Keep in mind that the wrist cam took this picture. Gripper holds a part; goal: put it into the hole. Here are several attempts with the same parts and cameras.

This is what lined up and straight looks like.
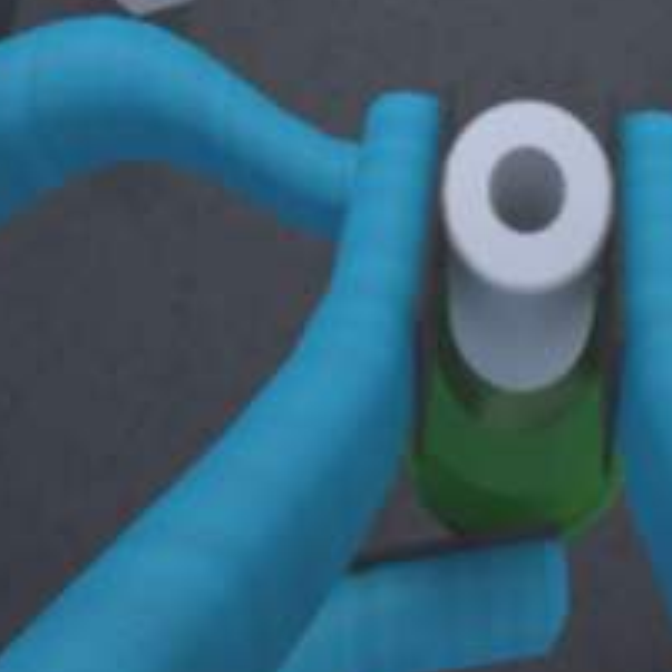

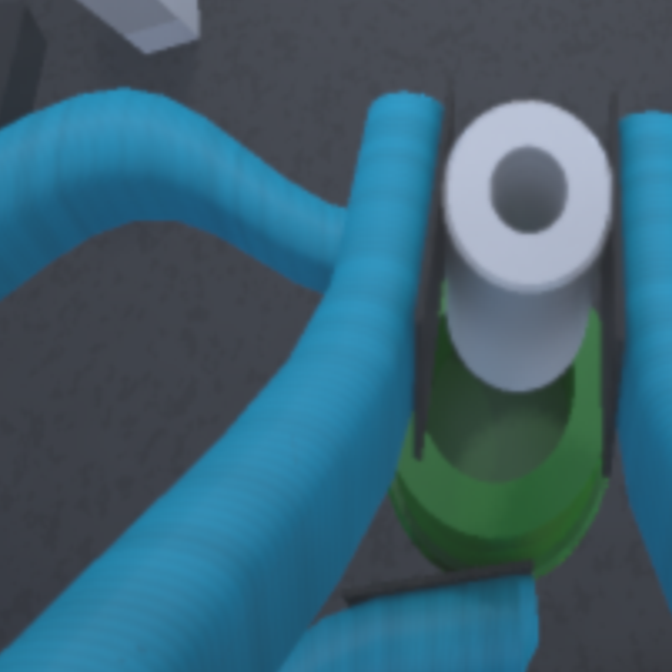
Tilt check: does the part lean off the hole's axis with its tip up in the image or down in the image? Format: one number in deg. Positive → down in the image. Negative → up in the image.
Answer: 0

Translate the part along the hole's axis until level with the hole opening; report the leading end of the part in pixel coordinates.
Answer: (514, 376)

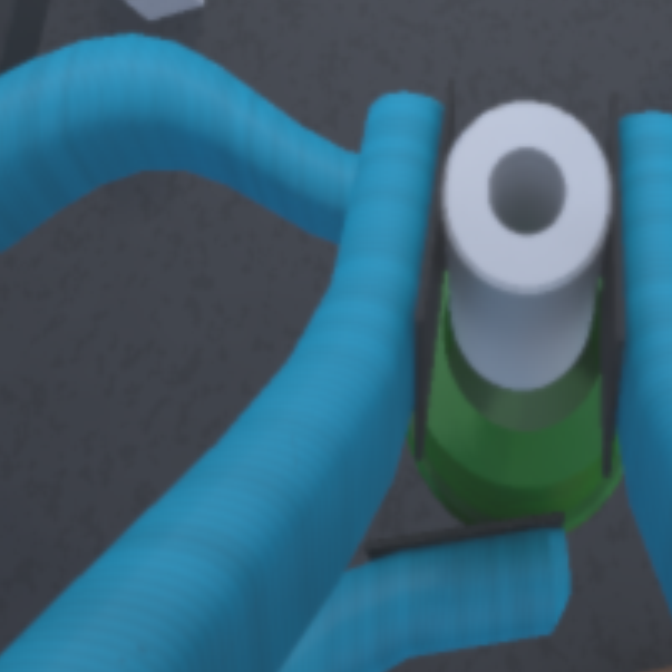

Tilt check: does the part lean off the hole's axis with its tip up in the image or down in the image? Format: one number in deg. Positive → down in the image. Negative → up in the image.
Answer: 0

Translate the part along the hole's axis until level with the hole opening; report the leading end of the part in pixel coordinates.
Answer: (518, 345)

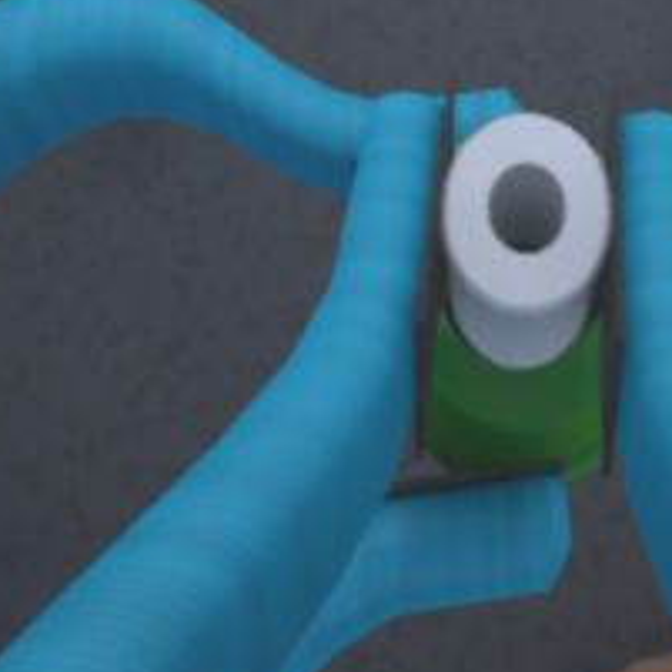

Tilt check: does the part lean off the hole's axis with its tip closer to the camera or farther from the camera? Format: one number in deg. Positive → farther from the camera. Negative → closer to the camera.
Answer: 6

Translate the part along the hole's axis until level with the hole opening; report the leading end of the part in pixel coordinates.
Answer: (520, 285)

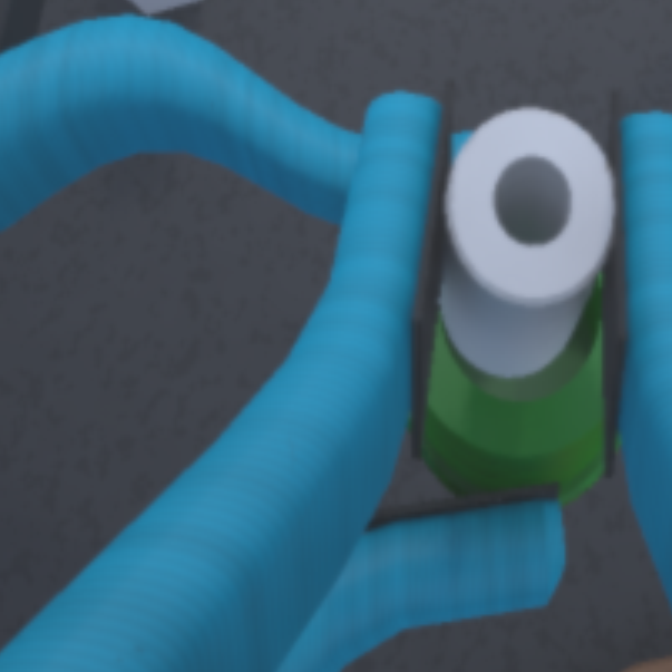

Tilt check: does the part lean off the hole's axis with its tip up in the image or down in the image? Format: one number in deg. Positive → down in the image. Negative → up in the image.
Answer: -4

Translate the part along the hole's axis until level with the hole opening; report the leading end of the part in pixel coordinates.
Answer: (508, 330)

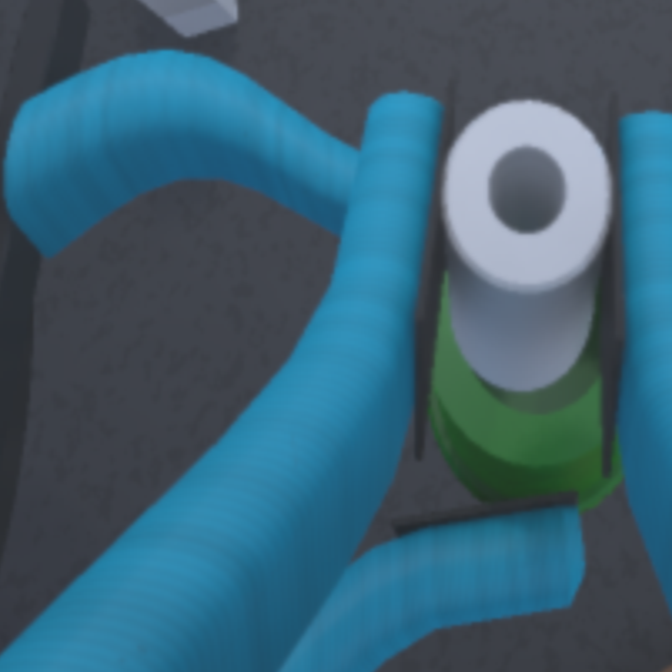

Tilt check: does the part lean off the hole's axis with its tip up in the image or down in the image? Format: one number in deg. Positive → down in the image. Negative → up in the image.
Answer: 0

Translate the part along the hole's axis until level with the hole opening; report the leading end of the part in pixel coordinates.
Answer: (525, 371)

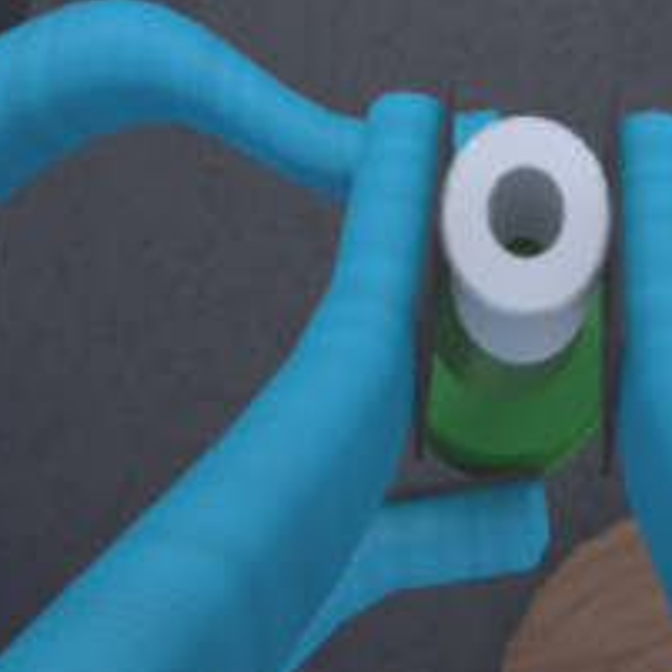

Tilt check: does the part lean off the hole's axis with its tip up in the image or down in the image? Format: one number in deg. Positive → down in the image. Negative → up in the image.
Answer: 0

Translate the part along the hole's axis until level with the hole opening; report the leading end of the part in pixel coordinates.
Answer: (520, 300)

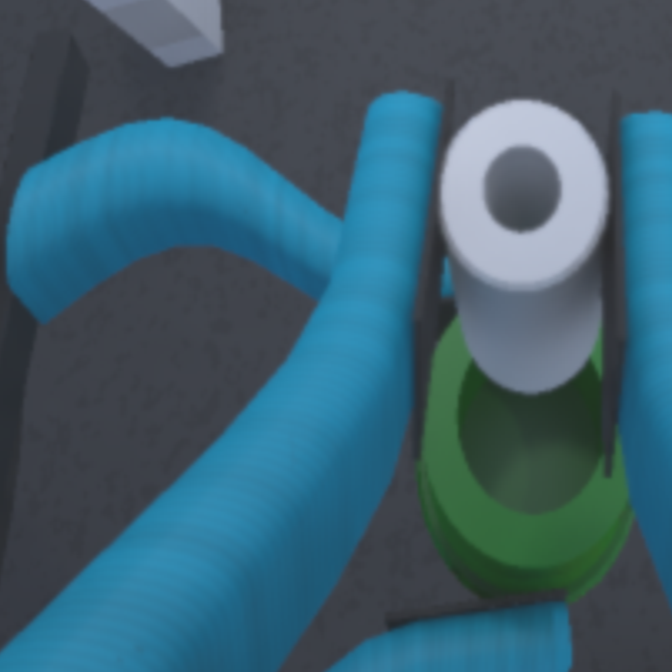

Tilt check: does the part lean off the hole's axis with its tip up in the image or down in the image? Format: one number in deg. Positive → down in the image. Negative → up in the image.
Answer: 0

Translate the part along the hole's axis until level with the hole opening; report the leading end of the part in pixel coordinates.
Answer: (523, 399)
